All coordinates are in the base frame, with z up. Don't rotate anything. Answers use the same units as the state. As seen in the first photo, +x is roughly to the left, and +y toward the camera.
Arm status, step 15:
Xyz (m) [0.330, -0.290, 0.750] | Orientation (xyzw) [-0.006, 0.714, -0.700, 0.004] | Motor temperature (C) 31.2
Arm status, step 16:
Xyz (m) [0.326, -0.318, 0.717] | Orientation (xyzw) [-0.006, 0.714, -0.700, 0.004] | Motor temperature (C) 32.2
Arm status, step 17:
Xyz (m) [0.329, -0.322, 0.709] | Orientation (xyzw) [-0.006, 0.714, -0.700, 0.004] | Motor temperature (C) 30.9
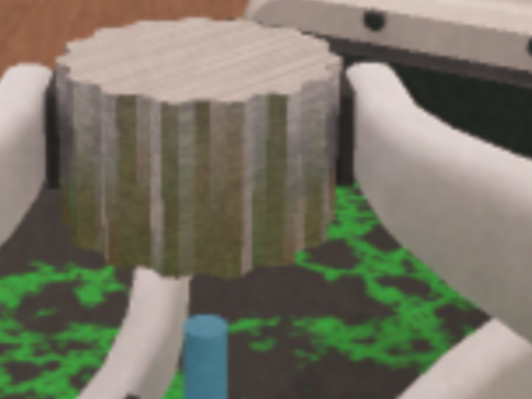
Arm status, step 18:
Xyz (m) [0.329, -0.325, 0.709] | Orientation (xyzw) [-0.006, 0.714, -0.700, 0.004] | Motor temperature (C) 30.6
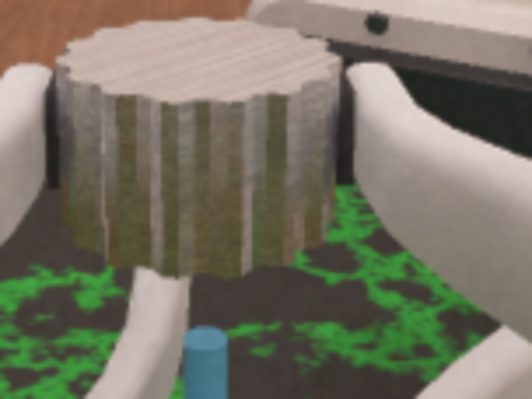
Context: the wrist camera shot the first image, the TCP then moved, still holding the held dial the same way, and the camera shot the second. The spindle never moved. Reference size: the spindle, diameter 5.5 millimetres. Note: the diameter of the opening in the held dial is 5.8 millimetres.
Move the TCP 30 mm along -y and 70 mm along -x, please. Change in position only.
[-0.070, -0.030, 0.000]
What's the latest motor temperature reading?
30.6 C
